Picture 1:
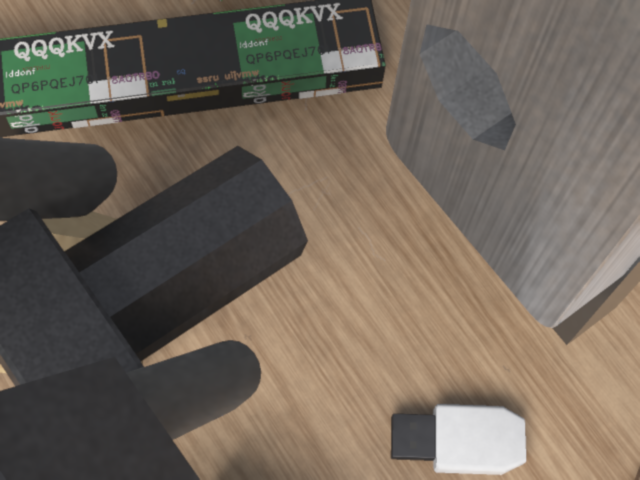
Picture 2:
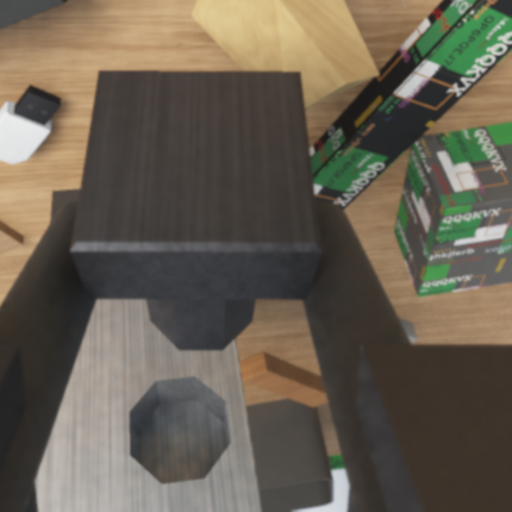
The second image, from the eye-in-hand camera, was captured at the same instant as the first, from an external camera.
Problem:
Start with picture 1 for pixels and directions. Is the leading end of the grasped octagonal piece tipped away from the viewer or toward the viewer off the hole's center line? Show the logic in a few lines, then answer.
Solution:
If it were straight, the grasped octagonal piece would be seen about 77° from end-on
It's seen about 73° from end-on
Its back end leans 77 - 73 = 4° toward the viewer, so its leading end points away from the viewer
=> away

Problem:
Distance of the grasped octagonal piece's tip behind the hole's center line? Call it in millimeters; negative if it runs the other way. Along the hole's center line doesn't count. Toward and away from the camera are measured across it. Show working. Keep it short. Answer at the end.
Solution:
Picture 1: leading end at (269, 201), hole at (465, 87)
Picture 2: leading end at (201, 301), hole at (179, 427)
Let g be the gap along the axis, d the offset away from picture 1's camera, and s the offset downward in picture 1
s ≈ -3.0 mm
In picture 1 it looks 47.1 mm out along the axis: 0.91 g + 0.42 d = 47.1
In picture 2 it looks 27.7 mm out along the axis: 0.29 g + 0.88 d + 0.36 s = 27.7
Solving: g = 43.2 mm, d = 18.5 mm
=> 18.5

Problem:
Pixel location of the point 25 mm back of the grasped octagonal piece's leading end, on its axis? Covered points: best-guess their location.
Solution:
(170, 264)

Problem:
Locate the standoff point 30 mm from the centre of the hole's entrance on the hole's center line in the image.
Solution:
(350, 165)

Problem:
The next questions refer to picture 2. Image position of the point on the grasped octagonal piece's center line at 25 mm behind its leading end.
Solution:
(200, 254)

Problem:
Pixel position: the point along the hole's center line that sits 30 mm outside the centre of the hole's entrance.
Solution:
(174, 389)

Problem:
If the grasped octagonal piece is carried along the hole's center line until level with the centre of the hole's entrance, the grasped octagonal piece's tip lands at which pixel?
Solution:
(203, 368)

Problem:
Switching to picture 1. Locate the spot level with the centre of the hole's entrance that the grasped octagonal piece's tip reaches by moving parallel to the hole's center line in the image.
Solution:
(429, 95)
